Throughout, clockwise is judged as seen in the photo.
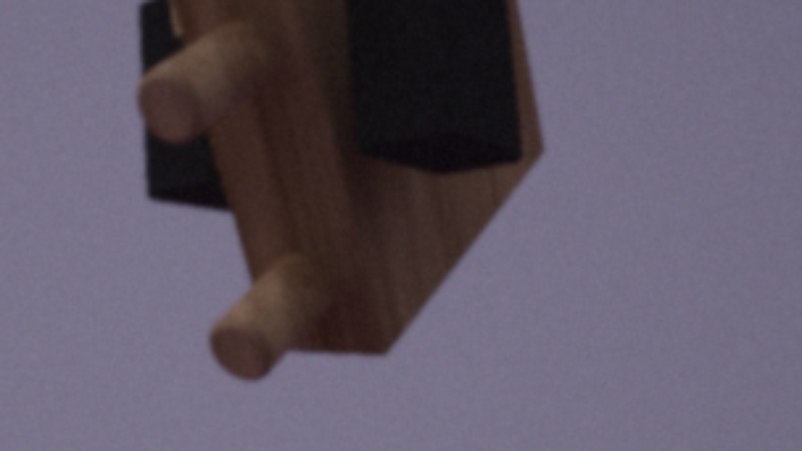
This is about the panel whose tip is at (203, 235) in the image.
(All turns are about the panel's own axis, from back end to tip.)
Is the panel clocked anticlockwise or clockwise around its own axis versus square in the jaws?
clockwise
